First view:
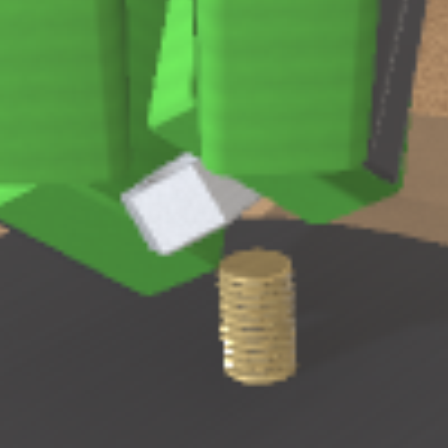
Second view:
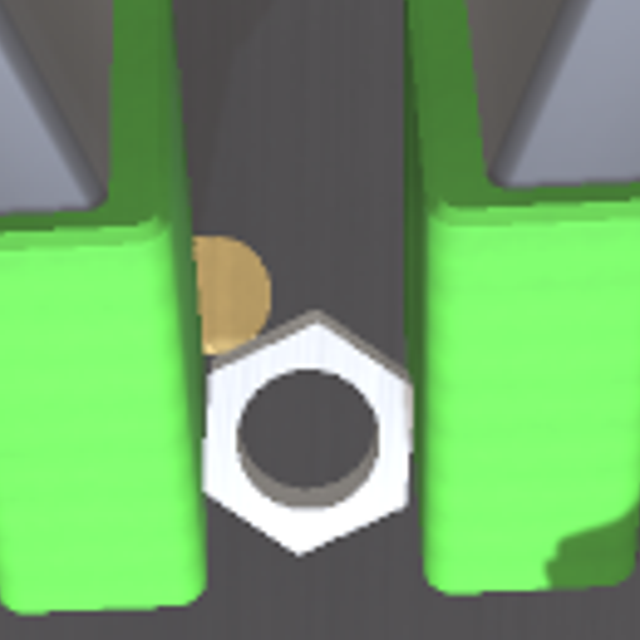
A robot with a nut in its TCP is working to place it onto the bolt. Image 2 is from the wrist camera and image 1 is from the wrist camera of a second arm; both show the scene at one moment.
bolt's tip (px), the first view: (254, 264)
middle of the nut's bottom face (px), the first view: (213, 222)
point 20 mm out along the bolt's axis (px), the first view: (240, 22)
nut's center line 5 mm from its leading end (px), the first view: (179, 165)
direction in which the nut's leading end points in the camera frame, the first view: [0.51, 0.86, 0.07]
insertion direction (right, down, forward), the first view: [0.08, 0.92, 0.38]
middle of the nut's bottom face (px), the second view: (307, 420)
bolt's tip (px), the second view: (223, 295)
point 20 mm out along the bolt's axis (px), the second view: (444, 303)
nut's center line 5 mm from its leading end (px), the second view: (308, 439)
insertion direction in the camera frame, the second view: [-0.48, -0.12, 0.87]
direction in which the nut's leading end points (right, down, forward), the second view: [0.03, -0.24, 0.97]
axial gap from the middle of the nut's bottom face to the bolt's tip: 6.2 mm
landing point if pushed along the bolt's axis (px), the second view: (245, 413)
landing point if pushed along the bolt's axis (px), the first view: (218, 296)
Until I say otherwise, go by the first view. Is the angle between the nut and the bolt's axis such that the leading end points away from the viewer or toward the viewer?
toward
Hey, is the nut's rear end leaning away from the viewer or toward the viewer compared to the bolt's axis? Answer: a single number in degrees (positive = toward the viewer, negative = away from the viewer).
-16
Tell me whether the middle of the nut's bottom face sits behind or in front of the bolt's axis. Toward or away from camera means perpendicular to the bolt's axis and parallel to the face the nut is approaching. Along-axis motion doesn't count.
in front
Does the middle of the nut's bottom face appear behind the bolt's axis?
no
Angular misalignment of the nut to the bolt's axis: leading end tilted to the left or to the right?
right
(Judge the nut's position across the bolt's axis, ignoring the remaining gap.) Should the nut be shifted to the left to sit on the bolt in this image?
No
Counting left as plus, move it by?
-2.9 mm
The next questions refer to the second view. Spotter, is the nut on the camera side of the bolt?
No
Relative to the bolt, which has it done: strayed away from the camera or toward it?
away
